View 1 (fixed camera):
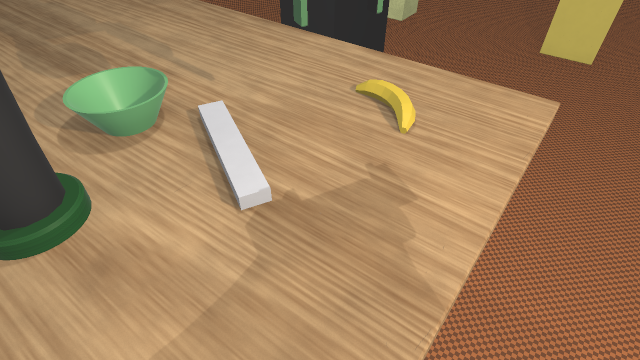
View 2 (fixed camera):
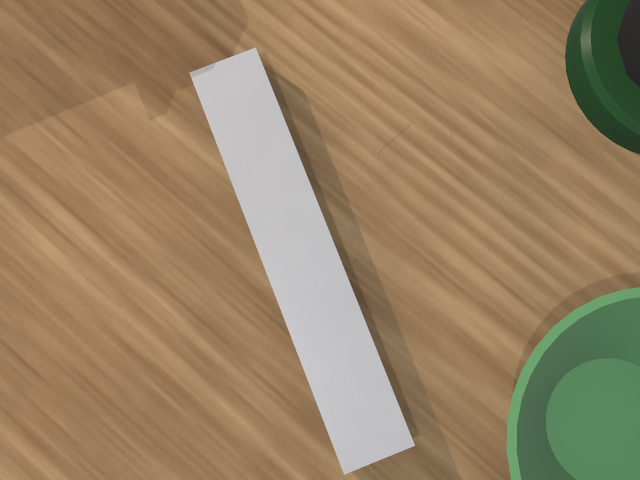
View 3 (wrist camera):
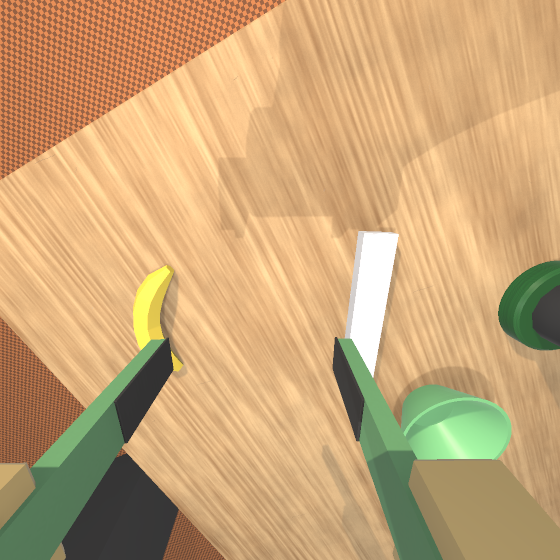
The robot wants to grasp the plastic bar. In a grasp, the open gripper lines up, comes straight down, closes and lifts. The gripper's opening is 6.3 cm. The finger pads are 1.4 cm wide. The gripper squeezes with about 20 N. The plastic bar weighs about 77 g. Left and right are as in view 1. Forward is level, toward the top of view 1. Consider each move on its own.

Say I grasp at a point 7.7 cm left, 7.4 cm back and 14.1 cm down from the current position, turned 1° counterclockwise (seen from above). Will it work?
Yes

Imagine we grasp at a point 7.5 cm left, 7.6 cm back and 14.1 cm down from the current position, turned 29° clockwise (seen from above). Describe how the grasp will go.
A finger catches its edge, and pushes it aside.

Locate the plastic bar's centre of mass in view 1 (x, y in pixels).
[230, 147]

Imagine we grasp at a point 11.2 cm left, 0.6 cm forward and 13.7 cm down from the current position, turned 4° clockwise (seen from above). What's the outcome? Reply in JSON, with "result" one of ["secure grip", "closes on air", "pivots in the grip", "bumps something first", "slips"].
{"result": "secure grip"}

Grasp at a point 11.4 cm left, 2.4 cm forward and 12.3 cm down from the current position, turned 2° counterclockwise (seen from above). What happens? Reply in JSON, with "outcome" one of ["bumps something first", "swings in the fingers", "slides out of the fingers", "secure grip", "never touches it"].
{"outcome": "never touches it"}

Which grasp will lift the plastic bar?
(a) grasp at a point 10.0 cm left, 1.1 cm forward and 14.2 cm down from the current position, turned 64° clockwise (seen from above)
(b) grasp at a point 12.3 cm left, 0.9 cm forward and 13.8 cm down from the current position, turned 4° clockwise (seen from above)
(b)

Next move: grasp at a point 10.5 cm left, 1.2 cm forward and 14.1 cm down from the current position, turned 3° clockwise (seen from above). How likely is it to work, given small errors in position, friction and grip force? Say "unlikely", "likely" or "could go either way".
likely

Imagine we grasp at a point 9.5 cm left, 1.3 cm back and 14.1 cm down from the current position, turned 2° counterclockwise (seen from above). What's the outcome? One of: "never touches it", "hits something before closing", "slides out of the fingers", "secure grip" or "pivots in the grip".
secure grip

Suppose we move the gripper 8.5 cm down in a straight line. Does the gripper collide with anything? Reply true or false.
false

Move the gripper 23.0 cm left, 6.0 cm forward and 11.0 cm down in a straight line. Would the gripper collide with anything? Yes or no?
Yes
